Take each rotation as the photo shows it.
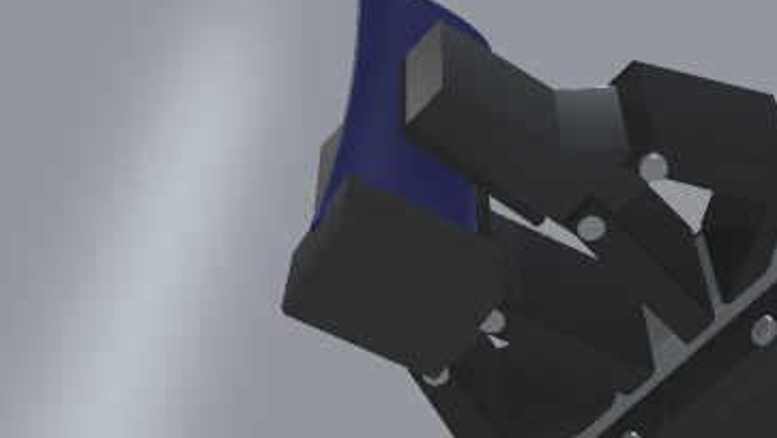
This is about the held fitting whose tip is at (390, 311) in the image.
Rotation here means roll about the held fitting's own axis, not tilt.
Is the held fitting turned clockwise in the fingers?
no
